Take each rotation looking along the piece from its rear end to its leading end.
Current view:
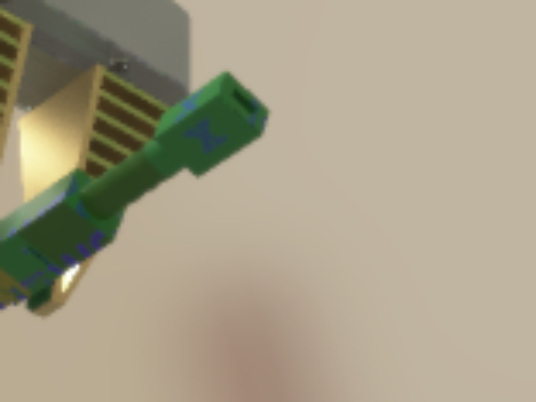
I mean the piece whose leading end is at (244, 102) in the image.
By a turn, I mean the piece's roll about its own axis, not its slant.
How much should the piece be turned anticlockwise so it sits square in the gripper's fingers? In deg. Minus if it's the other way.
-16.8

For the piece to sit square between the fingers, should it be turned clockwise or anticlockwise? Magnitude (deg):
Clockwise, 16.8°

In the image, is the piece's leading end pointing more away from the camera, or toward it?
Toward
